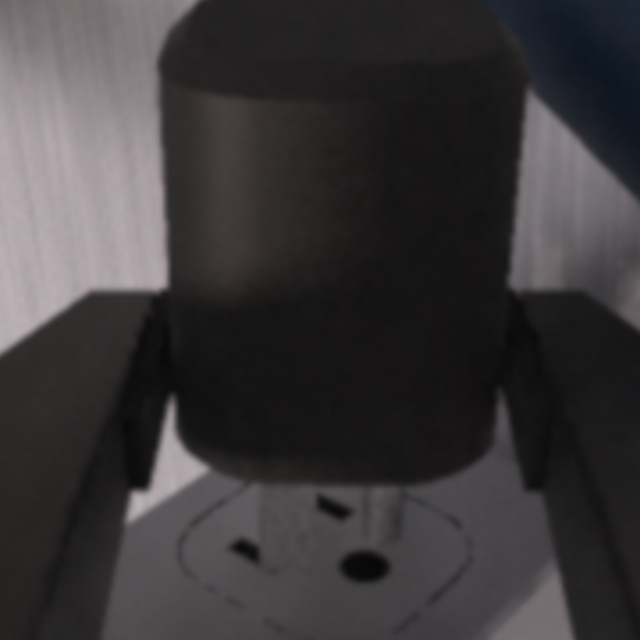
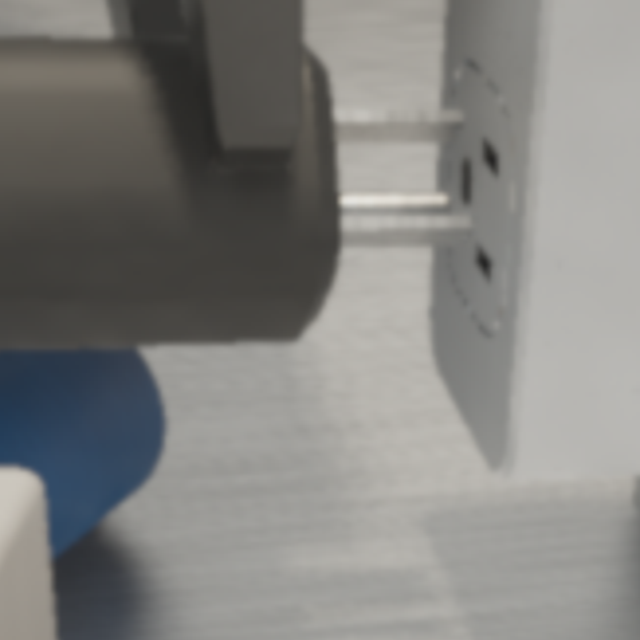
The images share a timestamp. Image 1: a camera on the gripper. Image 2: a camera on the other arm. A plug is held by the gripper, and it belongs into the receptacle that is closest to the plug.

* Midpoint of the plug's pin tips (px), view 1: (332, 534)
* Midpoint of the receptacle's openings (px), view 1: (325, 546)
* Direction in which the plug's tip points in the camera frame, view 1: [-0.02, 0.88, 0.47]
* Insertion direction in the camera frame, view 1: [-0.01, 0.88, 0.47]
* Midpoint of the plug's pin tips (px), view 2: (456, 194)
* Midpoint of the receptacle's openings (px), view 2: (477, 196)
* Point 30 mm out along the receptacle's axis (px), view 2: (222, 199)
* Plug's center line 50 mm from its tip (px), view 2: (21, 197)
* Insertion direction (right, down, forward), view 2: [0.97, -0.05, 0.25]
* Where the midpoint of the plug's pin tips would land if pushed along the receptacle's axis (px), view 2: (475, 194)
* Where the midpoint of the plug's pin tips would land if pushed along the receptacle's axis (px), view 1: (332, 549)
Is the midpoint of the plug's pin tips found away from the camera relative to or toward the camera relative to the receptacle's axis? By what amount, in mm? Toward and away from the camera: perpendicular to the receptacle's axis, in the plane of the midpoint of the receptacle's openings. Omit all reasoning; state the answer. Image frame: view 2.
Away, 1.0 mm
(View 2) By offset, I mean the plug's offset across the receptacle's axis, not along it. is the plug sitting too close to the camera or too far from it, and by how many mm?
too far from the camera, 1.0 mm
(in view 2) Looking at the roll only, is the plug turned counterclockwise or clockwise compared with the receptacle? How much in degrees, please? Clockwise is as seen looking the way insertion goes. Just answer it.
Counterclockwise, 39°
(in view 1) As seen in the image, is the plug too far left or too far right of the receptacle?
Too far right
